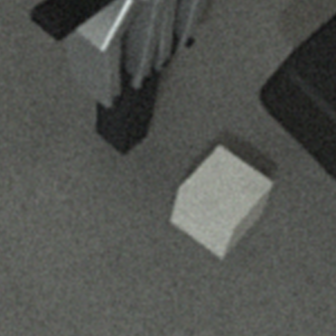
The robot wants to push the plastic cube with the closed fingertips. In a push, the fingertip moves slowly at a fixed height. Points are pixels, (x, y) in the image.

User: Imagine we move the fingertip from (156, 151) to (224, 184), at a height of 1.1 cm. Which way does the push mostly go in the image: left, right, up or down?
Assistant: right

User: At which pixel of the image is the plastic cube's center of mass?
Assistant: (220, 202)

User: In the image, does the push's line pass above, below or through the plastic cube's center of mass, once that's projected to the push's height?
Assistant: Above it

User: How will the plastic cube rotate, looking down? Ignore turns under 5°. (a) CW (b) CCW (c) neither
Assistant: a
